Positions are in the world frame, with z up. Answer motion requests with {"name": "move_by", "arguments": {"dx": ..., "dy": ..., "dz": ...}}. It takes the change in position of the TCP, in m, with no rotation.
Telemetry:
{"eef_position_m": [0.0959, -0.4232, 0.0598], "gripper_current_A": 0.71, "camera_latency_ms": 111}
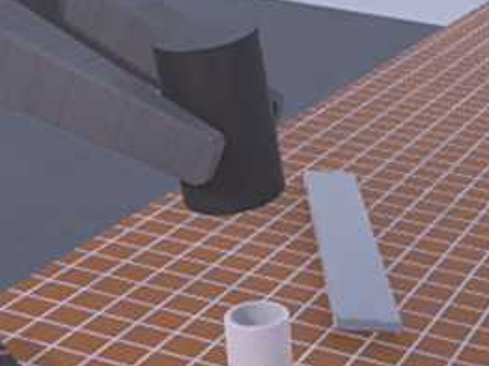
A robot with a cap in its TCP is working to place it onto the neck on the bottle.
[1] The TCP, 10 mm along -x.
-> {"name": "move_by", "arguments": {"dx": -0.0100, "dy": 0.0000, "dz": 0.0000}}

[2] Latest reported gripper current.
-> 0.71 A
